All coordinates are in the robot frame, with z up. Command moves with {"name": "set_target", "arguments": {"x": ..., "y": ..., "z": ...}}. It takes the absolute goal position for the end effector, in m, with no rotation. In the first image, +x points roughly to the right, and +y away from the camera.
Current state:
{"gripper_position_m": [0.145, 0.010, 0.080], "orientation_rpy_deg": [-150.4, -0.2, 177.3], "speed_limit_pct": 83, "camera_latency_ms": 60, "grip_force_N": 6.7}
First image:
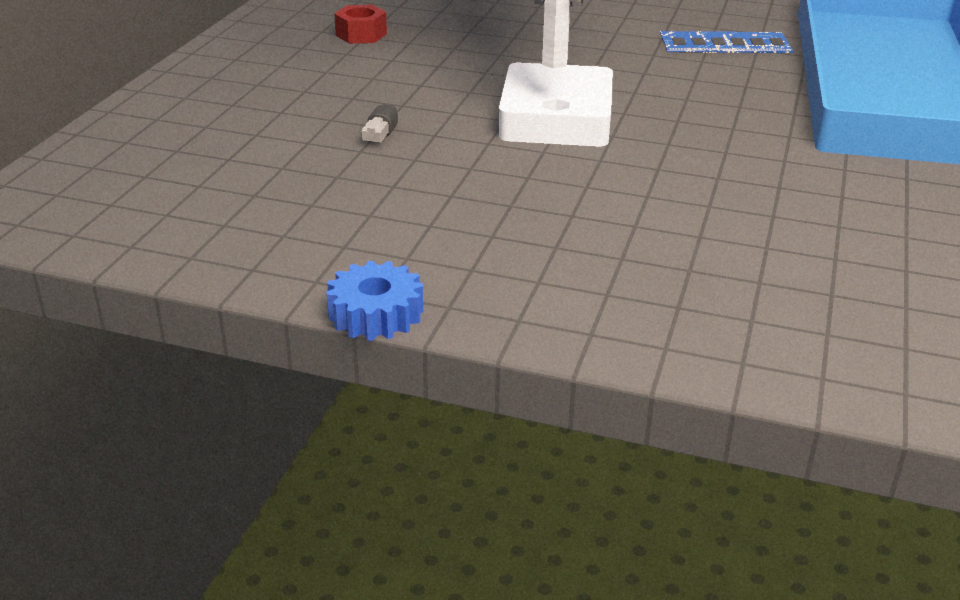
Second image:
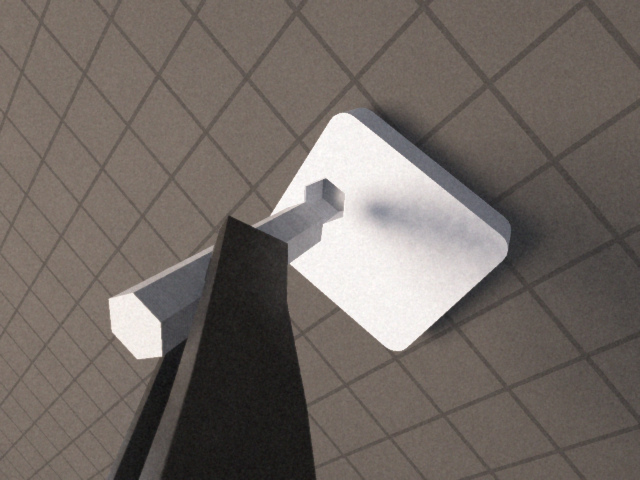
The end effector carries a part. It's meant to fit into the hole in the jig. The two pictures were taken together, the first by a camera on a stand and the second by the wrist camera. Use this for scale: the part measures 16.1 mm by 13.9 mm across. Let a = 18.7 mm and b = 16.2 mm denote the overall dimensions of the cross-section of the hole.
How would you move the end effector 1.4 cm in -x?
{"name": "set_target", "arguments": {"x": 0.131, "y": 0.010, "z": 0.080}}
